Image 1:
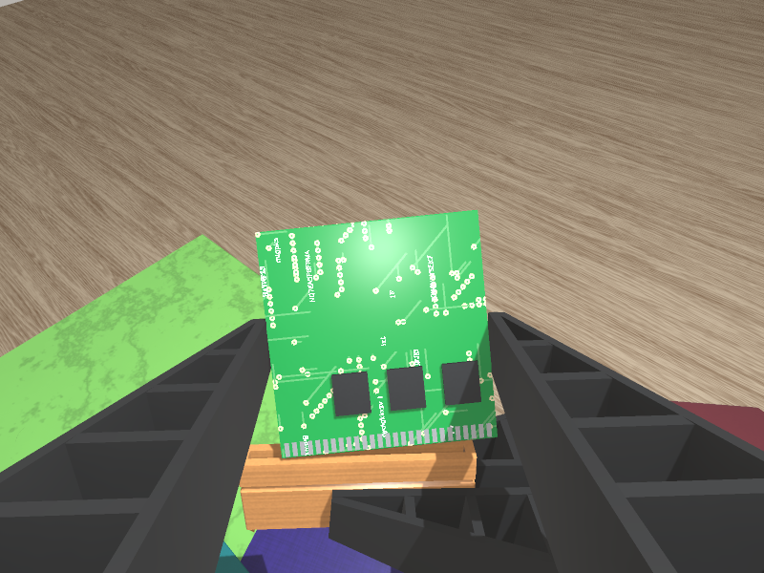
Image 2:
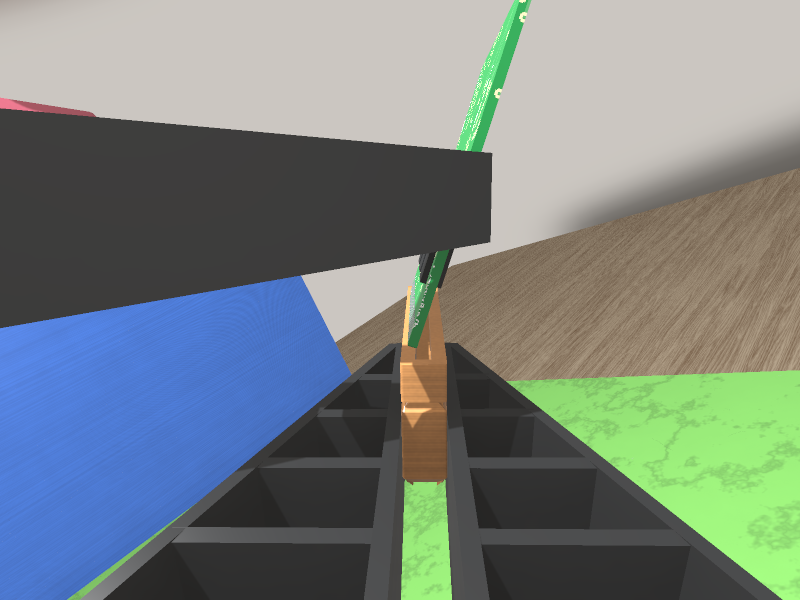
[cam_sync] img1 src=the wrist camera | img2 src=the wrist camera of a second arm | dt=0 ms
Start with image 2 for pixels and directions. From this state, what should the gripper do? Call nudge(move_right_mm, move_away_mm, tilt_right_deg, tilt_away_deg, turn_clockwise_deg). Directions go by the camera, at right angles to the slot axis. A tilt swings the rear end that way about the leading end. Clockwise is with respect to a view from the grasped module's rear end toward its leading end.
nudge(2.2, 8.6, -19, -4, 0)
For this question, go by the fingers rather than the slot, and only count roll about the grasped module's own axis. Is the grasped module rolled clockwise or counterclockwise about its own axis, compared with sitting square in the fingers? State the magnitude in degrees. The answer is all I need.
Clockwise, 1°
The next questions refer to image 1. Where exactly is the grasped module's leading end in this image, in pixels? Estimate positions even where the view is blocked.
(389, 447)
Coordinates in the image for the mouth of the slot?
(356, 451)
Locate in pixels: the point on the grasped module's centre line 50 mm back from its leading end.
(369, 253)
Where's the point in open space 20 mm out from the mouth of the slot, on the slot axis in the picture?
(353, 387)
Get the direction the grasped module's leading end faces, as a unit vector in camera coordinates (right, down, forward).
[0.10, 0.99, 0.07]
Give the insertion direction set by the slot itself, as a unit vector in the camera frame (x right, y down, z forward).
[0.02, 0.92, 0.38]
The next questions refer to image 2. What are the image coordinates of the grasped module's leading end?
(412, 313)
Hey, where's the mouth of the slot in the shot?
(422, 315)
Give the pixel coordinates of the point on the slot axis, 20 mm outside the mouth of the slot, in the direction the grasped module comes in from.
(421, 227)
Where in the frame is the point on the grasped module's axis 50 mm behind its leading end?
(490, 74)
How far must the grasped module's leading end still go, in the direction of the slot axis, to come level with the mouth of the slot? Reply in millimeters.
2.9 mm
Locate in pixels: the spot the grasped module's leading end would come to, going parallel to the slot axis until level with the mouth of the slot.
(412, 326)
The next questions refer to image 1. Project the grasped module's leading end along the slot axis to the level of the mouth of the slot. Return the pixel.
(389, 456)
